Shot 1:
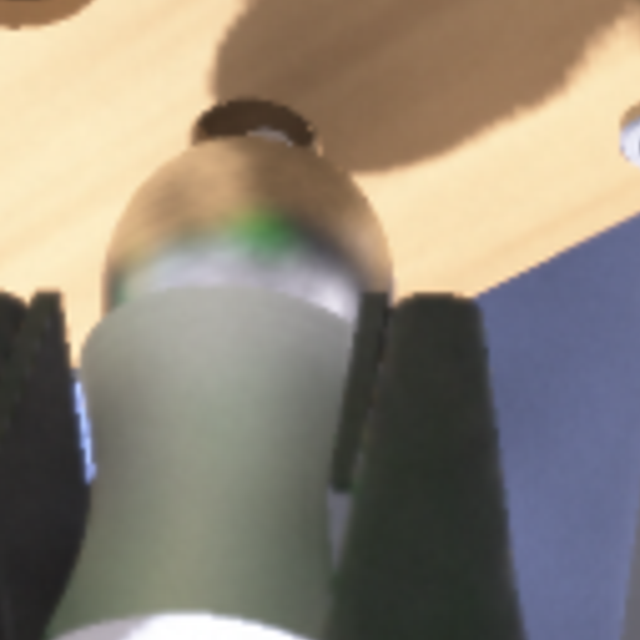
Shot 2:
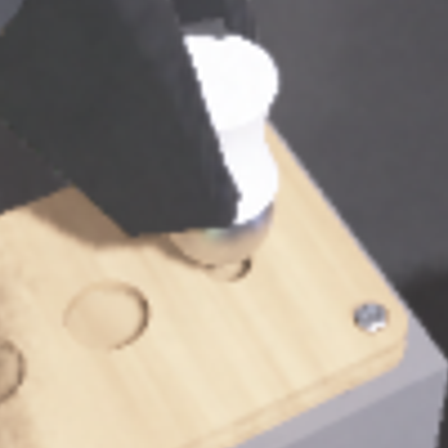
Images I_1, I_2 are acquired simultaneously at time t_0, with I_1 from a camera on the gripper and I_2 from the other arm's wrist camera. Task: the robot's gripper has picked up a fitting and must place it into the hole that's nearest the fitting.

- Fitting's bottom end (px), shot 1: [267, 148]
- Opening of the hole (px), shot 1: [255, 145]
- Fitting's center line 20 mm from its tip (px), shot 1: [235, 401]
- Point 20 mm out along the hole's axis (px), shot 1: [222, 396]
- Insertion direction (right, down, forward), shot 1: [0.01, -0.81, 0.59]
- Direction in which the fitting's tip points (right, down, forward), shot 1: [0.01, -0.81, 0.59]
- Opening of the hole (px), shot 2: [226, 261]
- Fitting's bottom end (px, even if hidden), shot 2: [222, 251]
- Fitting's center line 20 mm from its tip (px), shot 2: [216, 173]
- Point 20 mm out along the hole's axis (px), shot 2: [222, 183]
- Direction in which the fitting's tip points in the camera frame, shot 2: [0.01, 0.58, 0.81]
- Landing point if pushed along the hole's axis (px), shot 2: [222, 255]
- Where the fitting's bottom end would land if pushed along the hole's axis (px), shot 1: [268, 135]
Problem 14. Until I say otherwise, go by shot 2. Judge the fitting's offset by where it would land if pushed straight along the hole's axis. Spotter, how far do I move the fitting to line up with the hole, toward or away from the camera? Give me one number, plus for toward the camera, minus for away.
+1 mm
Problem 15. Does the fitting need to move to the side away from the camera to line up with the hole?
No
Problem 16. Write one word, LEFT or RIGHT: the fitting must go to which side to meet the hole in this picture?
RIGHT
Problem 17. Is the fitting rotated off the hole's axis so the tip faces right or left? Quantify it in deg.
0°
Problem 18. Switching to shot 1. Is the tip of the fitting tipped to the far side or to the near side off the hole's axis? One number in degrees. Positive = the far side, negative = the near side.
0
